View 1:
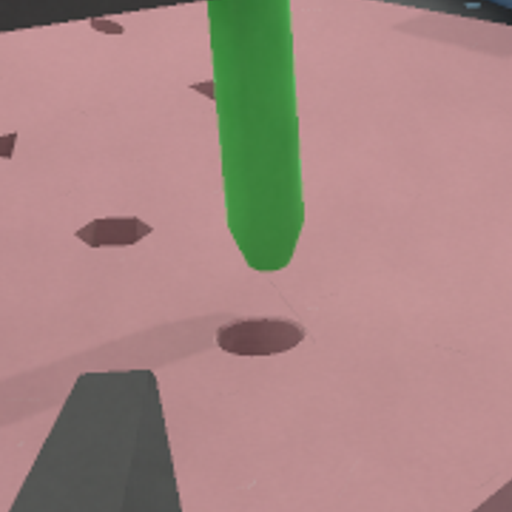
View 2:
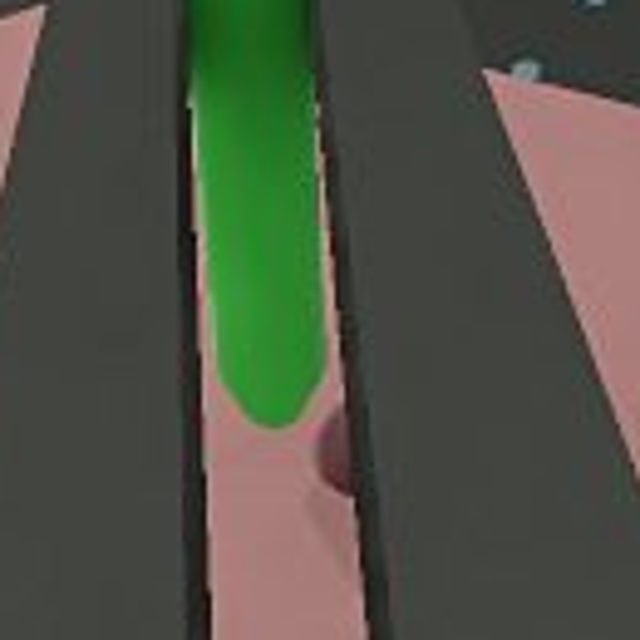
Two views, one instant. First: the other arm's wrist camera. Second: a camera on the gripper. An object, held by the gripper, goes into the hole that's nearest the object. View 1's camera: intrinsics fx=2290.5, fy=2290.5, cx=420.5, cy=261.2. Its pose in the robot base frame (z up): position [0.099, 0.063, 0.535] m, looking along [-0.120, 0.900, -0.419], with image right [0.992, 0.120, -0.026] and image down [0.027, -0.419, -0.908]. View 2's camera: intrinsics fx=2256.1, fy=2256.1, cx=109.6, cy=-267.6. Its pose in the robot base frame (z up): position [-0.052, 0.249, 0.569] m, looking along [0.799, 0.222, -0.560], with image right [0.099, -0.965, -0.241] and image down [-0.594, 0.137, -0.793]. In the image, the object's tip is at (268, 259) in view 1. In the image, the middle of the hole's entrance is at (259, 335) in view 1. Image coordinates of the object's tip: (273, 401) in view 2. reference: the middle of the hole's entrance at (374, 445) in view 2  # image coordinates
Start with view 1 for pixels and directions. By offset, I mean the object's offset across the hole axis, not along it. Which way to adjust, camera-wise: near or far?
Near.

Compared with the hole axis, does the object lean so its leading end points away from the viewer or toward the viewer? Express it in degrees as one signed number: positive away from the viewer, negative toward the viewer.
9

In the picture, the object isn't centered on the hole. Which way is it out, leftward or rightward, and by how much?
Rightward, 1.5 mm

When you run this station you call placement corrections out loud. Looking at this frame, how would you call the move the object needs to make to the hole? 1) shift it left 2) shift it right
1
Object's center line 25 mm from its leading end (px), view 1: (252, 52)
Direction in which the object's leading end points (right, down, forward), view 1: [0.03, 0.83, 0.56]
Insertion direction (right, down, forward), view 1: [0.03, 0.91, 0.42]
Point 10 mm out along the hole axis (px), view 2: (350, 360)
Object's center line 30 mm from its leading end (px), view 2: (253, 110)
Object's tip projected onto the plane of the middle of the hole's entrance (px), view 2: (288, 449)
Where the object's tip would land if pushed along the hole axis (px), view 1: (271, 308)

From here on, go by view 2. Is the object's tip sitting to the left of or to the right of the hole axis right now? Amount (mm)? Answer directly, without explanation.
Left, 6.3 mm
